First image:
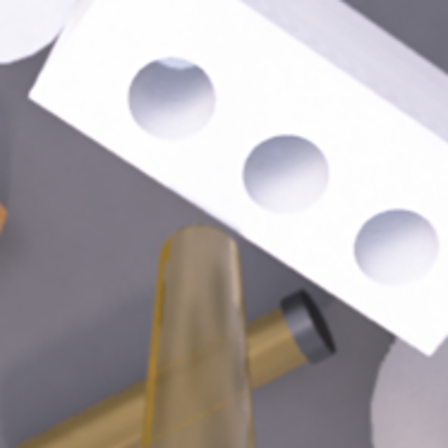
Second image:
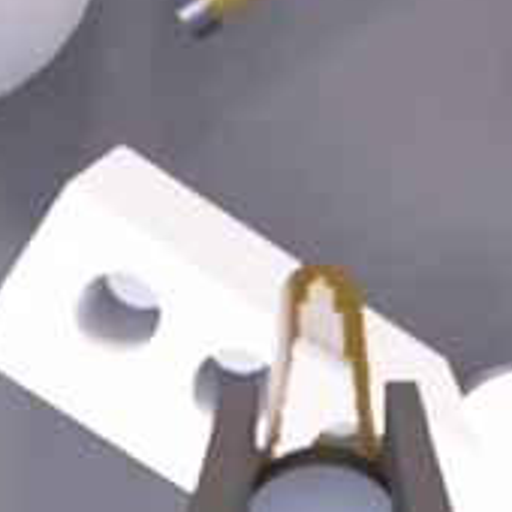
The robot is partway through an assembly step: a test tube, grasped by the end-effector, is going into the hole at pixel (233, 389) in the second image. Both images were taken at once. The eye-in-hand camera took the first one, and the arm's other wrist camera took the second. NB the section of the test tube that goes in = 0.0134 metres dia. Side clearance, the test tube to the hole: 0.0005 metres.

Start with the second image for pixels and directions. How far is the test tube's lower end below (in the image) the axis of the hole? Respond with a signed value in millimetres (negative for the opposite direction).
-14.8
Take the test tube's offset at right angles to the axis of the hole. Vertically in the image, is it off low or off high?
High
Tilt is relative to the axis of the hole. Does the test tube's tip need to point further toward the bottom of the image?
Yes
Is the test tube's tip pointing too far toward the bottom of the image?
No
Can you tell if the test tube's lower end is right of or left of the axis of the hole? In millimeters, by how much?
right, 13.6 mm
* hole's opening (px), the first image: (286, 174)
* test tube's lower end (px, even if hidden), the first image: (199, 260)
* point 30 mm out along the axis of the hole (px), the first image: (299, 264)
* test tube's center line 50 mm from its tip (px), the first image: (198, 438)
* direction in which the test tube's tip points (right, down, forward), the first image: [0.00, -0.21, 0.98]
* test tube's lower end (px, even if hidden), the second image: (319, 301)
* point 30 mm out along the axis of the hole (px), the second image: (224, 447)
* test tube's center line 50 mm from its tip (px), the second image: (320, 410)
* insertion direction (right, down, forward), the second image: [0.02, -0.20, 0.98]
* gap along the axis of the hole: 1.4 mm
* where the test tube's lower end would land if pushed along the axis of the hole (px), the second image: (319, 299)
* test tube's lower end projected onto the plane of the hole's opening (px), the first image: (199, 256)
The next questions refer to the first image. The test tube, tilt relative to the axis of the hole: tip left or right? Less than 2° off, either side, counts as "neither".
neither
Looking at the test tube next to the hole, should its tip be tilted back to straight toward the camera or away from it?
Its tip should be tilted back toward the camera.
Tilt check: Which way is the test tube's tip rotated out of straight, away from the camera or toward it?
The tip is rotated 4° away from the camera.
